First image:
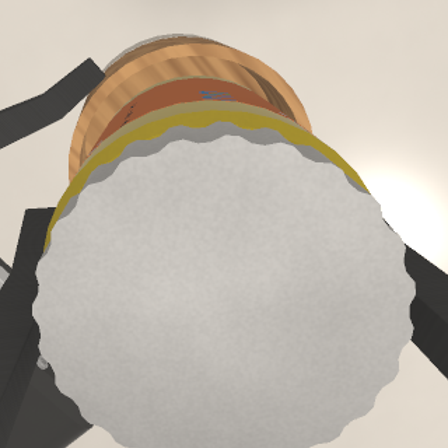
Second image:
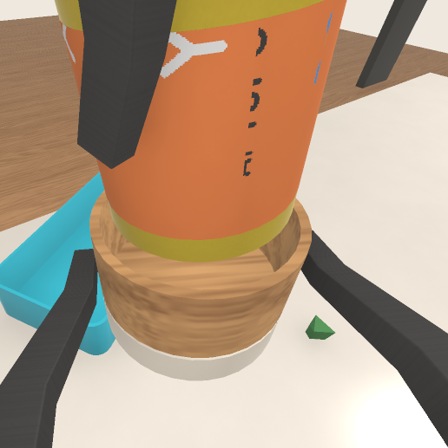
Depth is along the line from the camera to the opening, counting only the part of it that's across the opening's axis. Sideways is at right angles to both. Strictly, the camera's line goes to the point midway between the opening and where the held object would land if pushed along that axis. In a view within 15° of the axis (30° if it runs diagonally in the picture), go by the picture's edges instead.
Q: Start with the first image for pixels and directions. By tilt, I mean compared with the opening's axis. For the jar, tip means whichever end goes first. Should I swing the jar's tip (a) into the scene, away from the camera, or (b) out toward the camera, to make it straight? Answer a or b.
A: b
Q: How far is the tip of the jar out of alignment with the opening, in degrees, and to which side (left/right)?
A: 3 degrees, right
